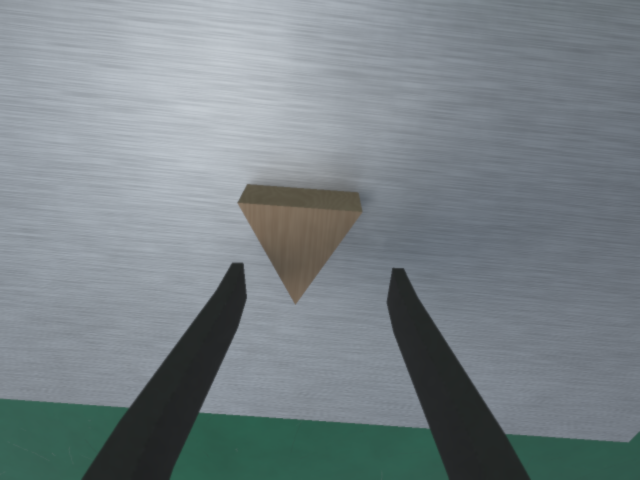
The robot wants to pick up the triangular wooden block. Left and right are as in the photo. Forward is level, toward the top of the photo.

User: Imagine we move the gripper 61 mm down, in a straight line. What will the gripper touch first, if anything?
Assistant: The table

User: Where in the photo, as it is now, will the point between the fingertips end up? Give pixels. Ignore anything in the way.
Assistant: (319, 224)
